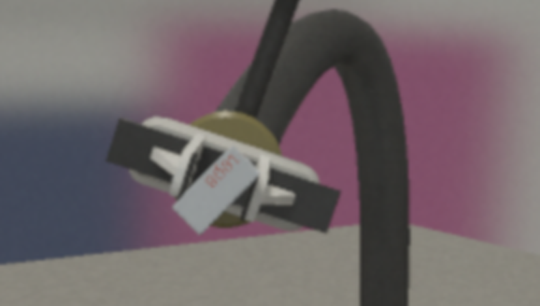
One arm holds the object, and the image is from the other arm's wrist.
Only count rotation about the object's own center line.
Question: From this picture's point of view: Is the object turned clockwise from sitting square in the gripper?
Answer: Yes
